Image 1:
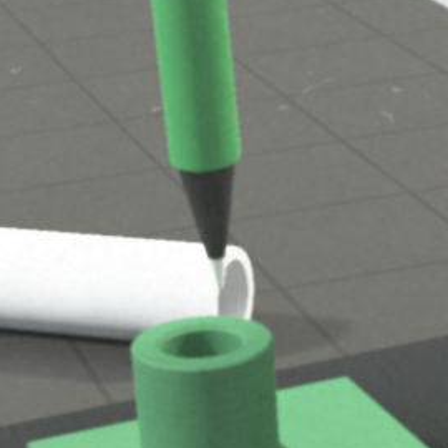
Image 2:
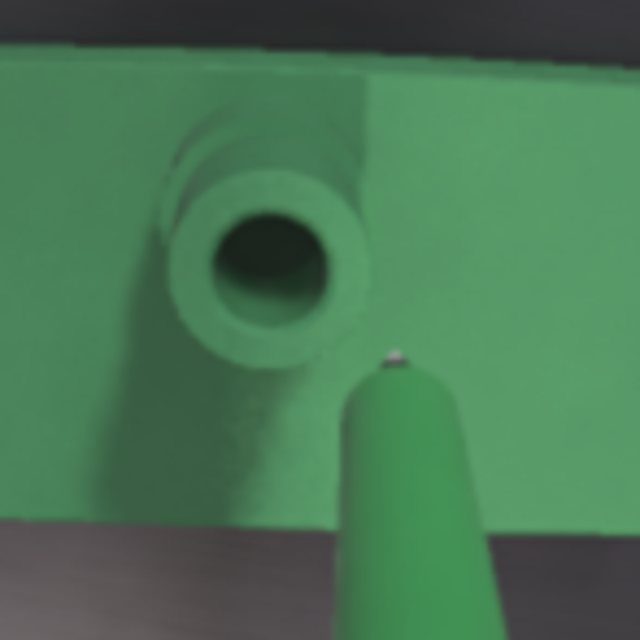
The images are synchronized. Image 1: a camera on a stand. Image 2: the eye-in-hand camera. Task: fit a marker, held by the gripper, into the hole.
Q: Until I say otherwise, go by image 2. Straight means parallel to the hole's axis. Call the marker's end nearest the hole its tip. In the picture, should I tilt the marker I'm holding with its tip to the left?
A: Yes
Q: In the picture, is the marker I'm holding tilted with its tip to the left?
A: No
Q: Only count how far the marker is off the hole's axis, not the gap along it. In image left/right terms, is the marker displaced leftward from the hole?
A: No
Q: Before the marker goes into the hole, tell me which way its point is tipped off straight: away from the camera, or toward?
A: Away
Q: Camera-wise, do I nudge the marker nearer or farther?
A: nearer
